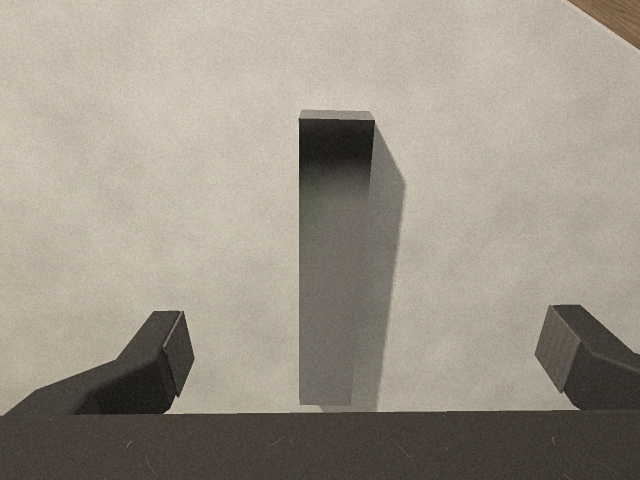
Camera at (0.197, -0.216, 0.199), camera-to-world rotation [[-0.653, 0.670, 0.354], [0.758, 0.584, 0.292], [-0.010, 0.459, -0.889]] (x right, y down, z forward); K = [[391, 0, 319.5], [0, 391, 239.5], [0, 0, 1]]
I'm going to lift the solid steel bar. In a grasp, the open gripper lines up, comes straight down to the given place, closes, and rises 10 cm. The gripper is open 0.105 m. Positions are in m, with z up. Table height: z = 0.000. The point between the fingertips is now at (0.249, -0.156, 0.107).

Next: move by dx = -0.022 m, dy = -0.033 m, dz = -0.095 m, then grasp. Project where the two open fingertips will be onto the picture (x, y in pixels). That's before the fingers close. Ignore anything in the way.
(216, 136) and (439, 131)

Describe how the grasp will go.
It swings in the fingers, since they grip too far from its center of mass.

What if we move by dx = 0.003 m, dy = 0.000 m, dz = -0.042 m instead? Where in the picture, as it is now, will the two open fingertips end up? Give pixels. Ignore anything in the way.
(218, 268) and (483, 263)

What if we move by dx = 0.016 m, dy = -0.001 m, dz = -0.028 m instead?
(186, 308) and (466, 304)
